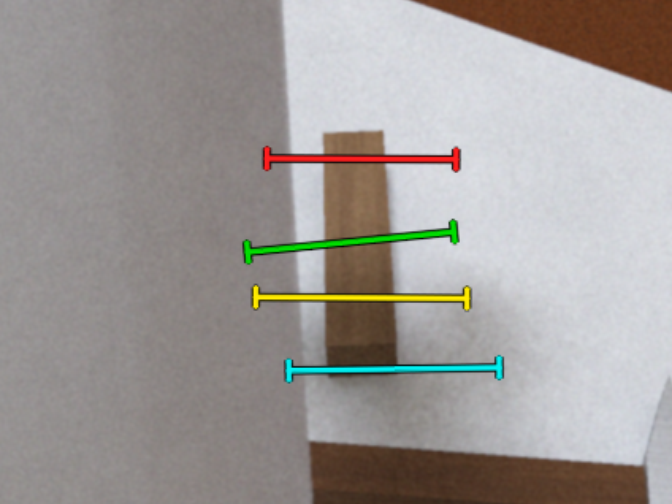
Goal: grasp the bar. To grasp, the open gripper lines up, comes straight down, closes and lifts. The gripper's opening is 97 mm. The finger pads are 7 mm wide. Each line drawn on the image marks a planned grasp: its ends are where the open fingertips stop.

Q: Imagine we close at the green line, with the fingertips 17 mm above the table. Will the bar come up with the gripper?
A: Yes
